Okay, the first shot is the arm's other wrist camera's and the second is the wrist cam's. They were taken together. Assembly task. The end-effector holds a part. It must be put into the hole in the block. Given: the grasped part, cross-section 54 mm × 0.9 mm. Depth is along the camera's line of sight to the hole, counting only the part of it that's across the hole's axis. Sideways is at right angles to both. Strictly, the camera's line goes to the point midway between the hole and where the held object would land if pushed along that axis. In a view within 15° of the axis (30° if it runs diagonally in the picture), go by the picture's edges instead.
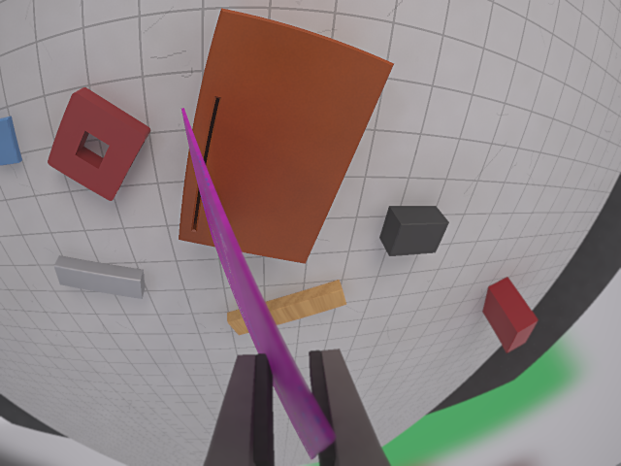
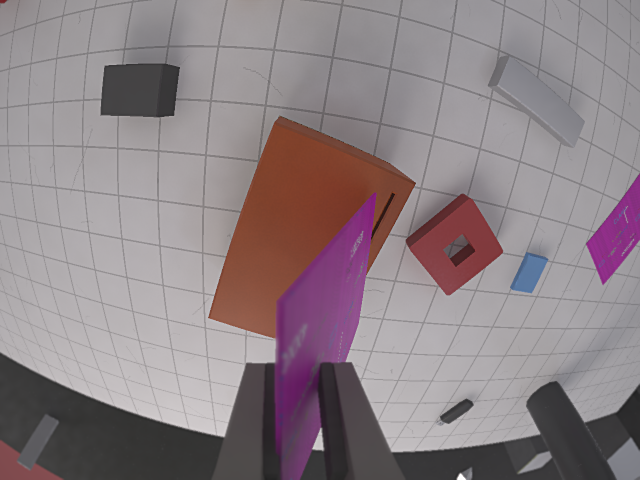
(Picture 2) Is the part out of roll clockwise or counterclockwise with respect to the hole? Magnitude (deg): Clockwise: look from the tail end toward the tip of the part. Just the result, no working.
Counterclockwise, 20°
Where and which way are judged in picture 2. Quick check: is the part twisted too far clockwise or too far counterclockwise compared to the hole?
counterclockwise
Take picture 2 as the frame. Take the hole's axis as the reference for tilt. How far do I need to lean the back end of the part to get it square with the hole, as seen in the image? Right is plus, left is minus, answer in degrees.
15°
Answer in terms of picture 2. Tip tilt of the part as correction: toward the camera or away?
As correction, the tip should be tilted 16° toward the camera.
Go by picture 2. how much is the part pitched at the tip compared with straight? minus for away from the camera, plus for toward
-16°
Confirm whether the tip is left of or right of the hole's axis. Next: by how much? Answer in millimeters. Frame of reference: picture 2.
Right, 0.1 mm
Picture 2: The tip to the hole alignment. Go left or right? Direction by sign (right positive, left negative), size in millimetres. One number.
-0.1
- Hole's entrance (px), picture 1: (202, 171)
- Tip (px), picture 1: (198, 182)
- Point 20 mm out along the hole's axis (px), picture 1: (190, 202)
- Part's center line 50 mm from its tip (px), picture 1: (243, 302)
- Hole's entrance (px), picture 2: (362, 254)
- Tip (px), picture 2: (366, 263)
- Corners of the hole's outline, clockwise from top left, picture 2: (391, 195), (394, 197), (336, 304), (334, 303)
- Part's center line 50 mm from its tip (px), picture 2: (336, 334)
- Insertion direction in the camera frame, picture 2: [-0.07, -0.43, 0.90]
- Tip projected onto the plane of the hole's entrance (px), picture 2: (362, 254)
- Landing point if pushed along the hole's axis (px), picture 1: (202, 172)
